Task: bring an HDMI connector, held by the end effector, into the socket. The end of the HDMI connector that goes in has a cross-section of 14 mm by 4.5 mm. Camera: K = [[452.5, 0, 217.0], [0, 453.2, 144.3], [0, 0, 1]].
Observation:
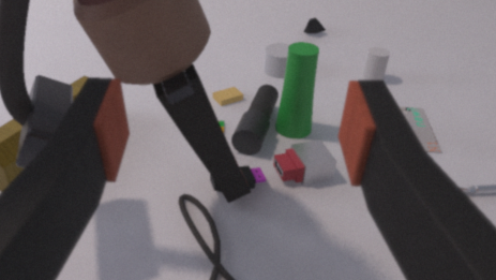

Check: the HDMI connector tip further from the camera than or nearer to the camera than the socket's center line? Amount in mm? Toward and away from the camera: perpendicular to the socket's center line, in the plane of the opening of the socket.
Unclear from this view: probably between 4 mm nearer and 7 mm further. I'd look again from closer, or from another side.
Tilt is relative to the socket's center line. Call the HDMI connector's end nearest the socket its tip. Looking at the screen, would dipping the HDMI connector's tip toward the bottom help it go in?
No
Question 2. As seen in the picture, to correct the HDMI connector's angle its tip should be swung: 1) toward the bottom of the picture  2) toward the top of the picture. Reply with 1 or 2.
2
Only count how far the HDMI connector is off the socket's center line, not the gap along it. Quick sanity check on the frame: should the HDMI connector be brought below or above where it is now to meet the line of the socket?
Above
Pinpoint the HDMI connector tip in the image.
(263, 175)
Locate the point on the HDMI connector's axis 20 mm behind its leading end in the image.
(237, 178)
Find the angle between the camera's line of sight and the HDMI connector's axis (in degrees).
70
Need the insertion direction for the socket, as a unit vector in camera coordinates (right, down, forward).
[0.96, -0.16, 0.21]
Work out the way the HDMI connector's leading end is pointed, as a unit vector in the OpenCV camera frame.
[0.96, -0.11, 0.26]
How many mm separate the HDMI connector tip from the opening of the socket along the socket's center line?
13 mm
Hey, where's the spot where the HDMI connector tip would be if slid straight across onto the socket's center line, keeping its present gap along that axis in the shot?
(261, 171)
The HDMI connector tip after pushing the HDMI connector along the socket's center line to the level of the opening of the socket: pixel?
(279, 172)
